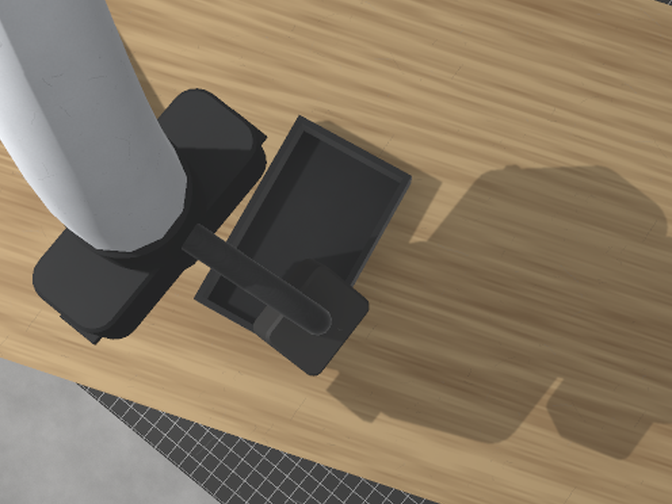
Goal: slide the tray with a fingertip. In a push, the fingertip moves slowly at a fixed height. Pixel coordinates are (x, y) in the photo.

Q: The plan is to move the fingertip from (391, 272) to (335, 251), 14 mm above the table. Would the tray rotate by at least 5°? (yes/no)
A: no
